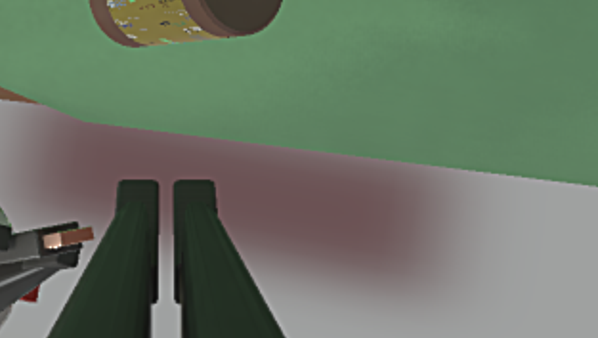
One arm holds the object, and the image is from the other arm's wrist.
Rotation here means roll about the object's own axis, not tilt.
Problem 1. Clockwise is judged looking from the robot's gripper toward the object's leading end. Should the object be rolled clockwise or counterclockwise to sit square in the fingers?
counterclockwise
